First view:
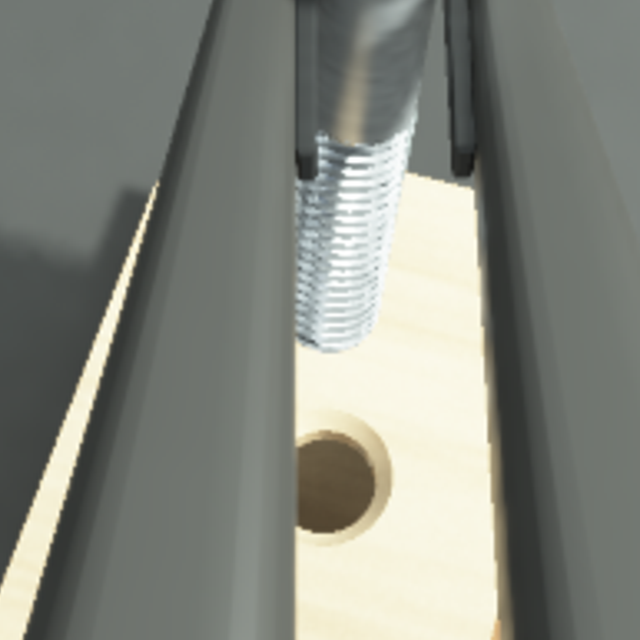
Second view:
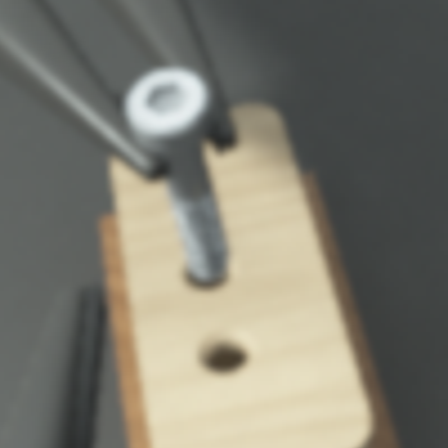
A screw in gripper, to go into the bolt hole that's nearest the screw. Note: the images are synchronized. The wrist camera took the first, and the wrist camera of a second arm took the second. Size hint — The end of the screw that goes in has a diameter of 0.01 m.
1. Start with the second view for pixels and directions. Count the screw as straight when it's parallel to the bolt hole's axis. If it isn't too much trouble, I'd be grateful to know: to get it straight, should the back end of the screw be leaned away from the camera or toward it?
Away

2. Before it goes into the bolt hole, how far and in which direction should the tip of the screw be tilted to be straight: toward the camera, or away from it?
13° toward the camera

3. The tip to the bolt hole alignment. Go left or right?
left

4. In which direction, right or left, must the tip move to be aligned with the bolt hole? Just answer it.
left

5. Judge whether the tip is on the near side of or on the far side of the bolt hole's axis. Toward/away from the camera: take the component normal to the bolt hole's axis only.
near side
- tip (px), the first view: [326, 310]
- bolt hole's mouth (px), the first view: [324, 476]
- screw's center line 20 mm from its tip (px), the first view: [346, 179]
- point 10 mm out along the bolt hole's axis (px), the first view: [323, 446]
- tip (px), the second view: [210, 262]
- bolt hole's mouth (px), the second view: [226, 351]
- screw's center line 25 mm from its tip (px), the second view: [193, 199]
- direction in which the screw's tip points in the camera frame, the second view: [0.04, 0.46, 0.89]
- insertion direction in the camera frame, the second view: [0.06, 0.64, 0.77]
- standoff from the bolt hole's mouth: 36.0 mm
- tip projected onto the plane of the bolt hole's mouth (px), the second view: [232, 364]
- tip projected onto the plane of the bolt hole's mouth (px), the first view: [329, 436]
